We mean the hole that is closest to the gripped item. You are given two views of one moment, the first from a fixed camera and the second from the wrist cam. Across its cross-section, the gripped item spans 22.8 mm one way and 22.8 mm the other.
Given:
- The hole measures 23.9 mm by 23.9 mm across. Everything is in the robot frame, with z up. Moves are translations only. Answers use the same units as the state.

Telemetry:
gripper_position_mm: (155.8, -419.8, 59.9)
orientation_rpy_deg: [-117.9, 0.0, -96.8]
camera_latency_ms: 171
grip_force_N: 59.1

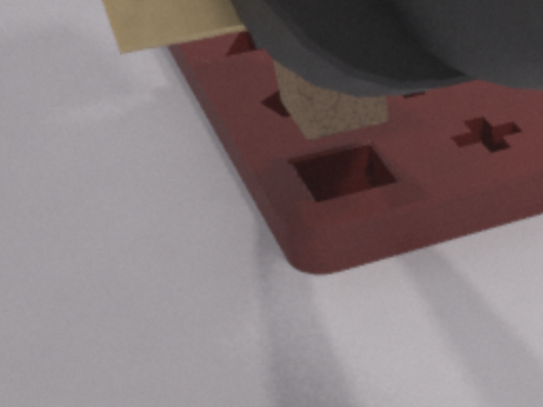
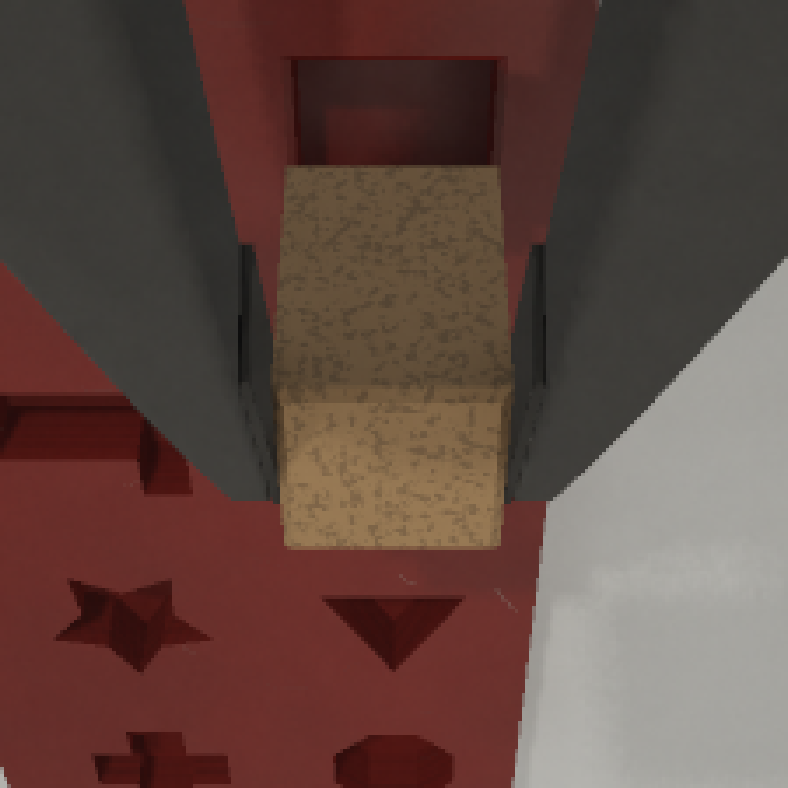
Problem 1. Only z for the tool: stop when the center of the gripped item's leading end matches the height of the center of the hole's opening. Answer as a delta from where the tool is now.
(0.0, 0.0, -17.6)
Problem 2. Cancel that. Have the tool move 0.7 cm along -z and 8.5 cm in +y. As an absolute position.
(155.8, -334.8, 52.9)
